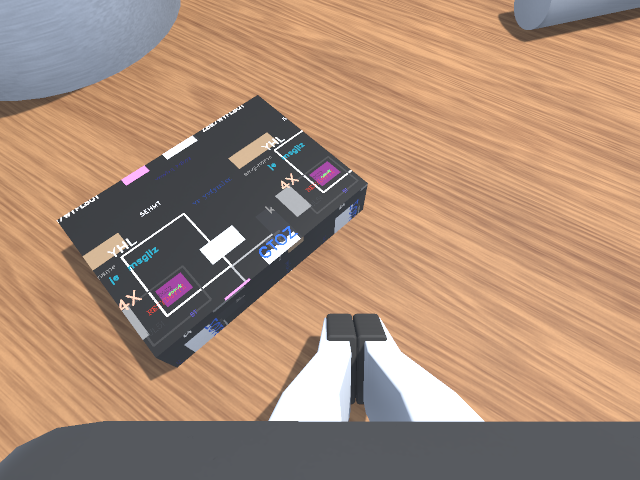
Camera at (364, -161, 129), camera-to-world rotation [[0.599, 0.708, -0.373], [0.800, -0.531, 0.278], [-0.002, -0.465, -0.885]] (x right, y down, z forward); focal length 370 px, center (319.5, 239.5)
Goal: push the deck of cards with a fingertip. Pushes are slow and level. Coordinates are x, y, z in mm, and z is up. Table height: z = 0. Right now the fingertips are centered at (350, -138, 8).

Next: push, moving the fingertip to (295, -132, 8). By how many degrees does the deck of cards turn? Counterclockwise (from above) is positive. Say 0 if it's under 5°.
19

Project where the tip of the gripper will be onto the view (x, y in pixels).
(273, 218)

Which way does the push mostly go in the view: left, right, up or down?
up

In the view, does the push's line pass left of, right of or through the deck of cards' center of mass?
Right of it
